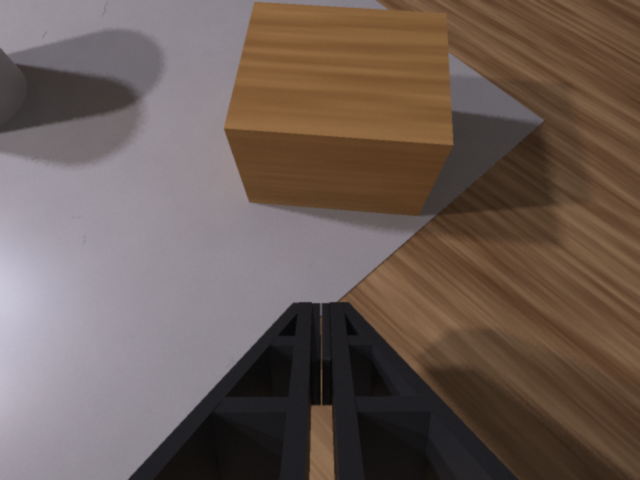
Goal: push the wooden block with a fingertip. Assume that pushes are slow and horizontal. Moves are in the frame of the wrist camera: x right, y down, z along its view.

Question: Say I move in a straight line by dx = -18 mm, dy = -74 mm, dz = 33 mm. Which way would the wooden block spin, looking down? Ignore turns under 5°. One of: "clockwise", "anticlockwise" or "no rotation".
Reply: clockwise
